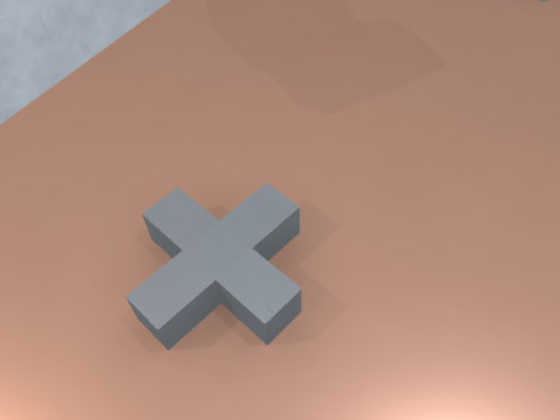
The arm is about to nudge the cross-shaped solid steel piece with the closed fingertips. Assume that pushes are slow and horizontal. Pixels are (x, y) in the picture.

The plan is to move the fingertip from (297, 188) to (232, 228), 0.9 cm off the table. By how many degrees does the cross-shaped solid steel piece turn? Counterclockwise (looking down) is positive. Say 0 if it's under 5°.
13

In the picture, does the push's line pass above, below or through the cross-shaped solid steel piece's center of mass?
Above it

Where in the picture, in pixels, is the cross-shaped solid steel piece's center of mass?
(220, 261)
